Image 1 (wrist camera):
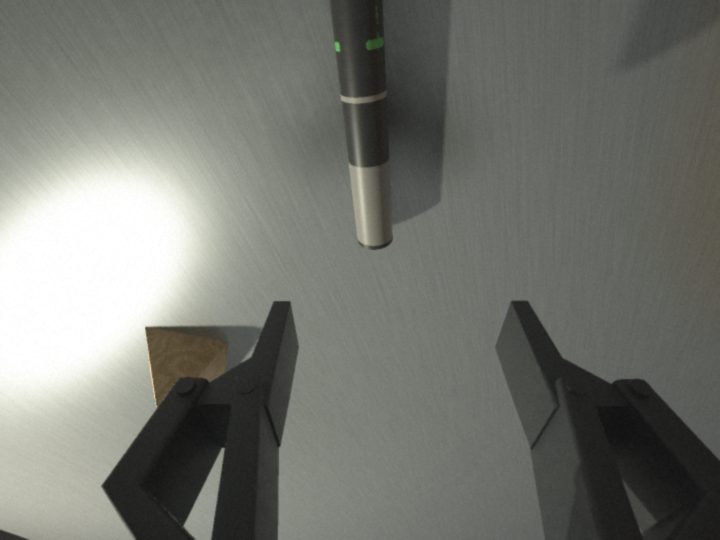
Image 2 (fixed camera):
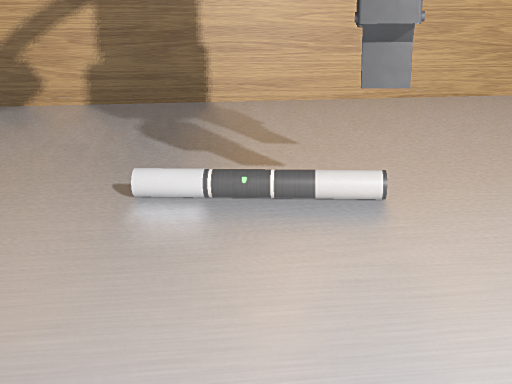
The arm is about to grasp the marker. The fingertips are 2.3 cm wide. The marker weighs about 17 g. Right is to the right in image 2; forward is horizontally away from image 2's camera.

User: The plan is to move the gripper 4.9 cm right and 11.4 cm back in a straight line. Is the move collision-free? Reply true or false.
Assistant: true
